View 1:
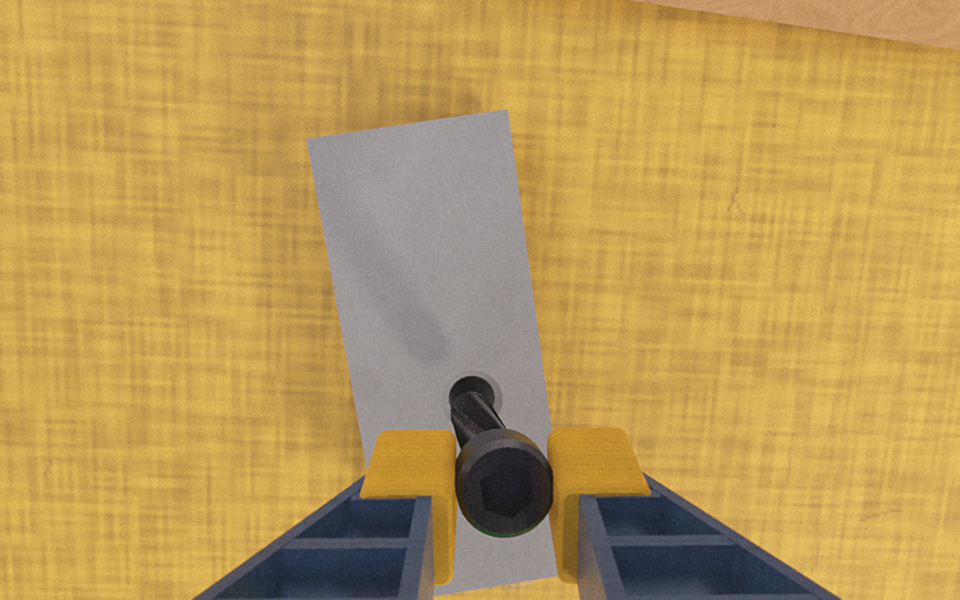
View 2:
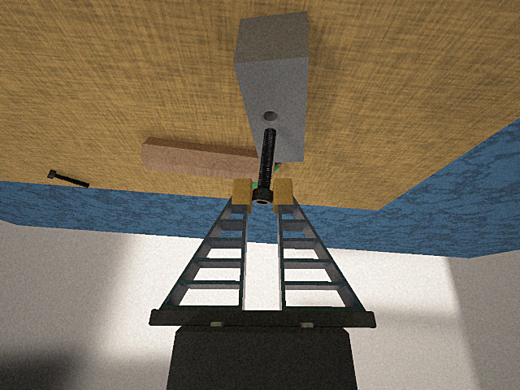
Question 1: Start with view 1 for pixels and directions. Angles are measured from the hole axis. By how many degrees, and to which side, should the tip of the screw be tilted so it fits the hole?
4° to the right
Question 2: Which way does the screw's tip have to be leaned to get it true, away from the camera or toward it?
Toward
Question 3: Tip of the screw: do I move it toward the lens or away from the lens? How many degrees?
Toward the lens, 6°
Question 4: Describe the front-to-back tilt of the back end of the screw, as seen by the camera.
Leaning toward the camera
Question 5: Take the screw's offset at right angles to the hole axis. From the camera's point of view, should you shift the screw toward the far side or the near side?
The far side
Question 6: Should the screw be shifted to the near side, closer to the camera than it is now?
No
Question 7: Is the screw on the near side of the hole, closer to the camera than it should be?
Yes
